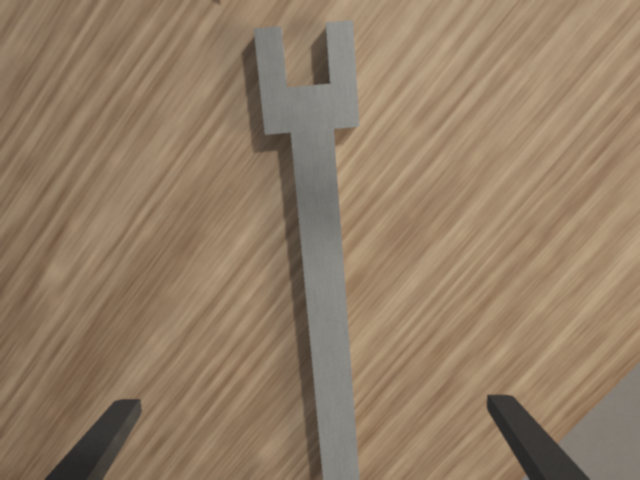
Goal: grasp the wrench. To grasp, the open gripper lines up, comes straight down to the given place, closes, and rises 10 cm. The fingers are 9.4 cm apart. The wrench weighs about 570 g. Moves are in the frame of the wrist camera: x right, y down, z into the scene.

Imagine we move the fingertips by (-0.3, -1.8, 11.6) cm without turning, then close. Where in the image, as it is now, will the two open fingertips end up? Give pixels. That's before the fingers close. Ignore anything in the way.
(219, 293) and (402, 291)

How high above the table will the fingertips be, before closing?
1.6 cm

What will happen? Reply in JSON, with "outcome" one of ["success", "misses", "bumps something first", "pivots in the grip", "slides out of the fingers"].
{"outcome": "misses"}

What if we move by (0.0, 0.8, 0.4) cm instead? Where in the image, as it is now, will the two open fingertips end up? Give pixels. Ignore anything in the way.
(146, 428) and (482, 423)
